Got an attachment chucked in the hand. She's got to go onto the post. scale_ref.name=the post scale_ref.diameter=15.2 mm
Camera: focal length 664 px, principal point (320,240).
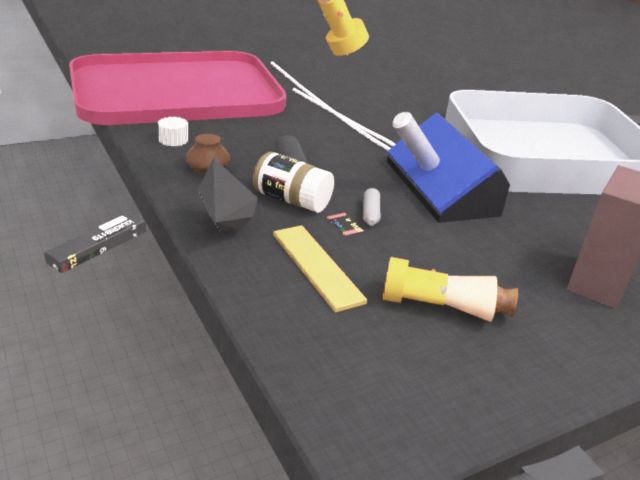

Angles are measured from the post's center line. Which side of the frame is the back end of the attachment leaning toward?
Right
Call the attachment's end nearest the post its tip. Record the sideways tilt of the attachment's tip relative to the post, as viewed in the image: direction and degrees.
Left, 8.2°
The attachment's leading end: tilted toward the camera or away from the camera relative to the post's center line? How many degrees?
2.5 degrees toward
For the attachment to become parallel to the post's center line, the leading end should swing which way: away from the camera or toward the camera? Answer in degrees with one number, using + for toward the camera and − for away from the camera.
-2.5
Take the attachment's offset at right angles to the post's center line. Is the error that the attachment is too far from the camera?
Yes
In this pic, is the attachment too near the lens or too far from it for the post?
Too far
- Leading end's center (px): (350,44)
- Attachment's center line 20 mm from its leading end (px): (338,17)
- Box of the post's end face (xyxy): [393, 112, 407, 123]
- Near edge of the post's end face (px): (402,121)
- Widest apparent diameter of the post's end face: 16 px
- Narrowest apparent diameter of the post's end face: 9 px
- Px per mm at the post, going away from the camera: 0.8
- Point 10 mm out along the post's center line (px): (394,108)
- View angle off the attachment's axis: 66.1 degrees
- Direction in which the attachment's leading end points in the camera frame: [0.42, 0.68, 0.60]
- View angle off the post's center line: 56.0 degrees
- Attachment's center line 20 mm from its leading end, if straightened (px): (334,20)
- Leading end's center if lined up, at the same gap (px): (352,45)
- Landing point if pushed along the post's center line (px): (398,116)
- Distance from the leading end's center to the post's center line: 3 mm
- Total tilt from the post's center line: 8.5 degrees
